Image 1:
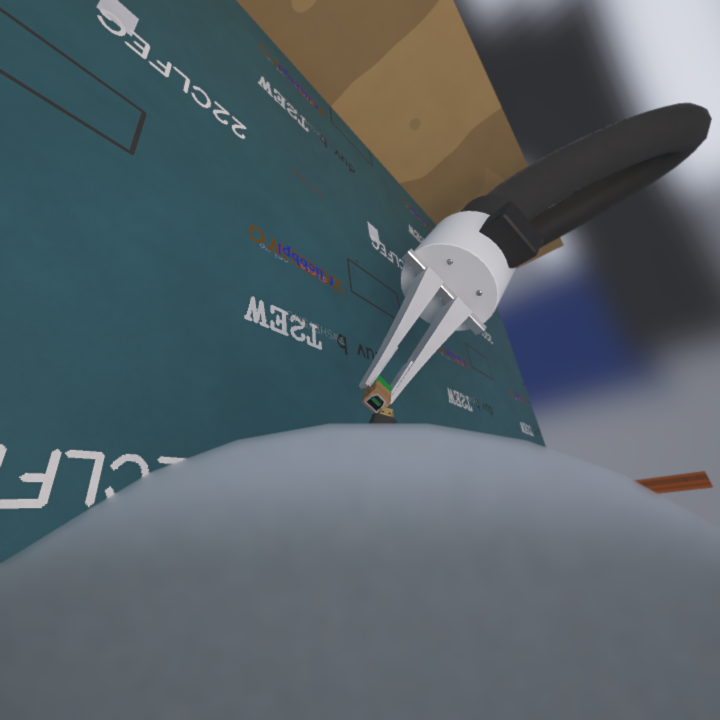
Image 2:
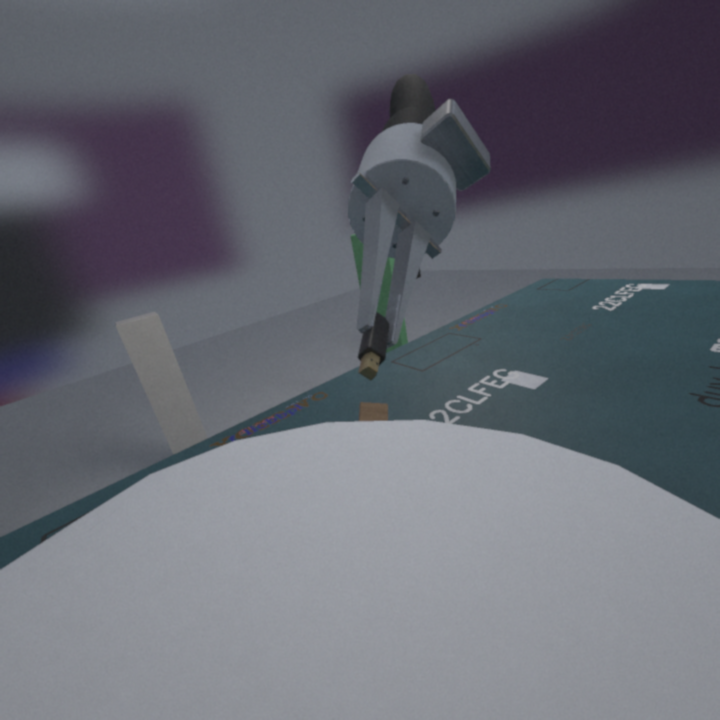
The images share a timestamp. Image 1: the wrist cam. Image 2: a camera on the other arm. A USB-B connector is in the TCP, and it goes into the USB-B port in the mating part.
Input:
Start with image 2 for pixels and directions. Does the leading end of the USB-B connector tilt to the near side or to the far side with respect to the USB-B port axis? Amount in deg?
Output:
2° to the near side
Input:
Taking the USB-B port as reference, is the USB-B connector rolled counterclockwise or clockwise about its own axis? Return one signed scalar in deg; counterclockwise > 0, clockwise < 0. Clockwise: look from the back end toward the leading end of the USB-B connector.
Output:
+34
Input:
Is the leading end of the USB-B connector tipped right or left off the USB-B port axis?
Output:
Left
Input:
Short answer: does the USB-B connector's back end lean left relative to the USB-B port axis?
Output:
No
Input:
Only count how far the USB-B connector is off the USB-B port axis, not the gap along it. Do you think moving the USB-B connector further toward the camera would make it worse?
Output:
Yes
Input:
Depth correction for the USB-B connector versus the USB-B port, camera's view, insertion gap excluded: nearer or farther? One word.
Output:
farther
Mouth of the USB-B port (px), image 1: (376, 402)
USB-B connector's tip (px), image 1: (386, 413)
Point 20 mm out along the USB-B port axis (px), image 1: (373, 419)
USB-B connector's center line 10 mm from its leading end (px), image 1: (383, 422)
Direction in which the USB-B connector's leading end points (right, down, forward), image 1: [0.23, -0.27, 0.94]
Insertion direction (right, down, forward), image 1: [0.14, -0.30, 0.94]
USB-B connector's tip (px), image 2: (368, 373)
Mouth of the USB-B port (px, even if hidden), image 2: (373, 411)
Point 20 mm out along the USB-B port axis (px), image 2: (373, 381)
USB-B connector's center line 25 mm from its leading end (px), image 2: (373, 344)
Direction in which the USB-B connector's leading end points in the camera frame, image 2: [-0.15, 0.60, -0.79]
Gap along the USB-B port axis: 18.8 mm
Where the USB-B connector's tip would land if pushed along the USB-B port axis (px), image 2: (367, 401)
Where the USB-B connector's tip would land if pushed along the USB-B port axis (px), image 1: (387, 398)
